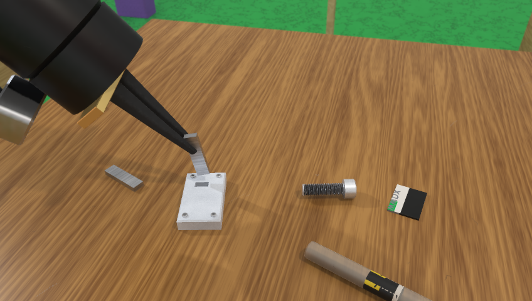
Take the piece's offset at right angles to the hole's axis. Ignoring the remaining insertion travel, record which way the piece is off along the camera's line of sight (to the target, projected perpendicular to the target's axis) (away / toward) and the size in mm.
Away, 2.9 mm

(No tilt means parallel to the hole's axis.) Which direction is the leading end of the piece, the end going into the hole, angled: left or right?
right

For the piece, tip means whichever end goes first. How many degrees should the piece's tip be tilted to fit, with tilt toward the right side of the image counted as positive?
-10°

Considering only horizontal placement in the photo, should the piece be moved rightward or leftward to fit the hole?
It should be moved leftward.

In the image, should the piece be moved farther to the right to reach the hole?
No

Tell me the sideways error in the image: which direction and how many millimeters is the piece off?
Right, 2.9 mm
